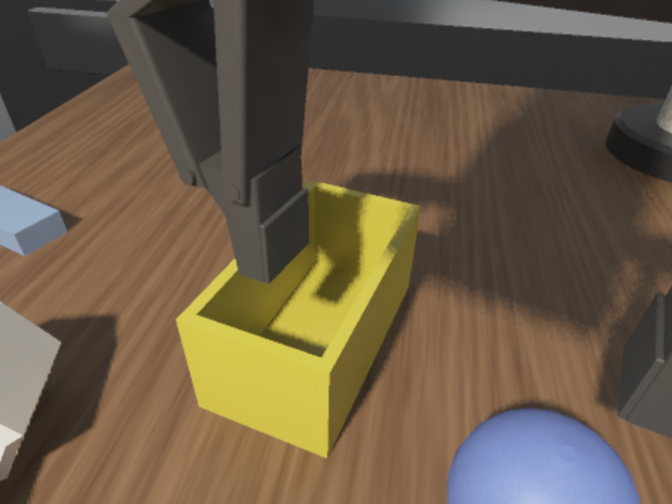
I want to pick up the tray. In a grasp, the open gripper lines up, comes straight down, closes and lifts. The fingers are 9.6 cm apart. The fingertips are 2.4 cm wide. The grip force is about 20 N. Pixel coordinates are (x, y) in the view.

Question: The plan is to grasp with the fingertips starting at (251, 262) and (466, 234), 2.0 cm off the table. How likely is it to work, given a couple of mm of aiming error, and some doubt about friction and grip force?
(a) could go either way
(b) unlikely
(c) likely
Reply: a
